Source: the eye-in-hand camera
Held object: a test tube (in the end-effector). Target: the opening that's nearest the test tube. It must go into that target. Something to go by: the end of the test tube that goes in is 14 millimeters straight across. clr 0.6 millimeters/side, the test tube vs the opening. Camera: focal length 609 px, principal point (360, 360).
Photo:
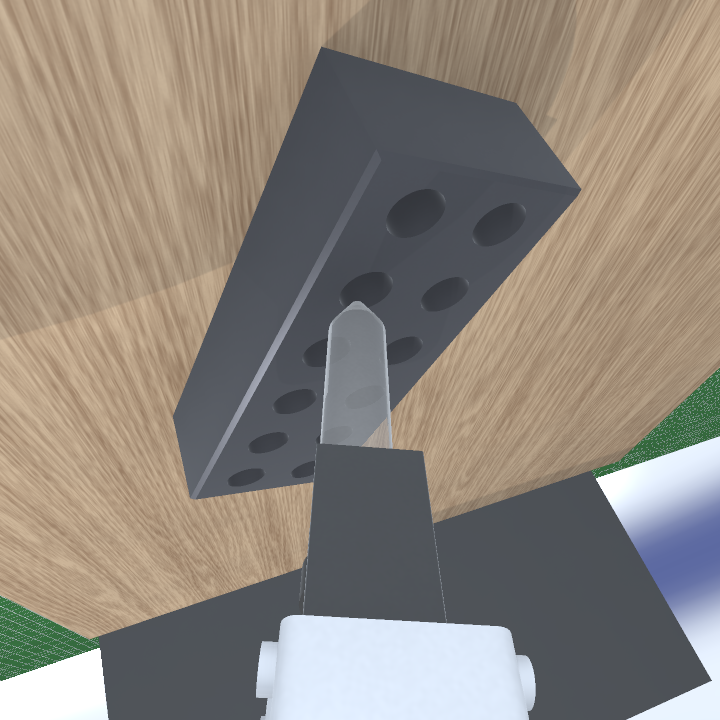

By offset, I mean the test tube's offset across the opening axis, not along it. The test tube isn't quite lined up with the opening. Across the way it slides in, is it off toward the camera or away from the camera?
toward

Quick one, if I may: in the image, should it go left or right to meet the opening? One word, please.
right

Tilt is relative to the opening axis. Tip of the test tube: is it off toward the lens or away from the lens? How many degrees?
Away from the lens, 27°

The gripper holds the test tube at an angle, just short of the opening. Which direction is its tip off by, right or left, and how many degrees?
Right, 12 degrees

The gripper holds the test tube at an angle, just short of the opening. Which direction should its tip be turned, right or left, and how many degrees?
Left, 12 degrees
